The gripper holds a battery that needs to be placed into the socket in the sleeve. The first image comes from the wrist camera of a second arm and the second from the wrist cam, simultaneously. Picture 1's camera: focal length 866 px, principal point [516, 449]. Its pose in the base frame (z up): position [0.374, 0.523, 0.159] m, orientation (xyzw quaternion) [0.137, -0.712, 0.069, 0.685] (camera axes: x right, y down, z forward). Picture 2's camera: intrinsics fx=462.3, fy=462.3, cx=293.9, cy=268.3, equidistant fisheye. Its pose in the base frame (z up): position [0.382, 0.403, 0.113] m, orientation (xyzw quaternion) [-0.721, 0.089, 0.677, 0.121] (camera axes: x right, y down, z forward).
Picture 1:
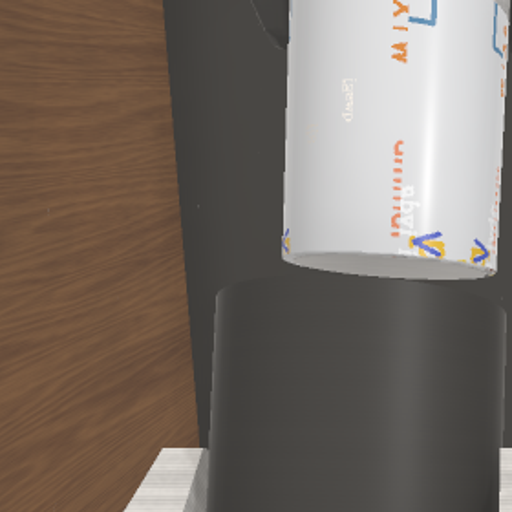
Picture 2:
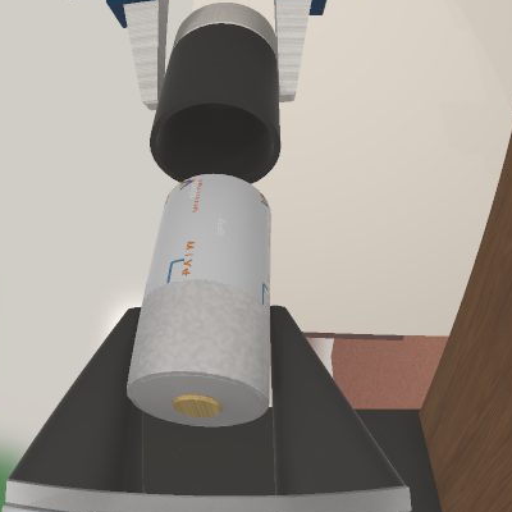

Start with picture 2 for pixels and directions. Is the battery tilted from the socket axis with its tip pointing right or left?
Right
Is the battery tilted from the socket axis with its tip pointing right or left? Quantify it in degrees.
Right, 2.9°
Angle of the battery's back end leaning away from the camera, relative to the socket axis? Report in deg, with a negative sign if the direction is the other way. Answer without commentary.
-8.3
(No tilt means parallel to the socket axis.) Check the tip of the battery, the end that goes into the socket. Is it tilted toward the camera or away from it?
Away from it
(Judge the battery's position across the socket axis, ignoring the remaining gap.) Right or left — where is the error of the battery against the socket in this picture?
Right
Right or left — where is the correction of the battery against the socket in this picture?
Left
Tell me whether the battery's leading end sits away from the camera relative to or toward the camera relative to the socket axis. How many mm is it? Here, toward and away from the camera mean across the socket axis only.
Away, 17.7 mm
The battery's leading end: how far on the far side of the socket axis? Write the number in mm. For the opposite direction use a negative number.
17.7
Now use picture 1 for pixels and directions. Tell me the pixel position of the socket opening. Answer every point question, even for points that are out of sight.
[365, 311]
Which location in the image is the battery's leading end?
[390, 268]
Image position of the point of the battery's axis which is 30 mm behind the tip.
[398, 70]
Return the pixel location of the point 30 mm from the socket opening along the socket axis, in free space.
[373, 95]
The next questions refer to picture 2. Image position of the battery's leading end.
[217, 214]
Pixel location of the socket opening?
[214, 148]
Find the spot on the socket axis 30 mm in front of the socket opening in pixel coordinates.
[208, 233]
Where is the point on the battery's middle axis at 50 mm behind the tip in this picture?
[200, 361]
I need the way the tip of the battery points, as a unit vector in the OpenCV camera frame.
[-0.02, -0.78, 0.63]
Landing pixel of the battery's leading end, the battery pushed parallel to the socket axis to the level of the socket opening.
[219, 188]
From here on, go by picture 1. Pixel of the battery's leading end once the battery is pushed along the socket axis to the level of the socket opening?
[388, 335]
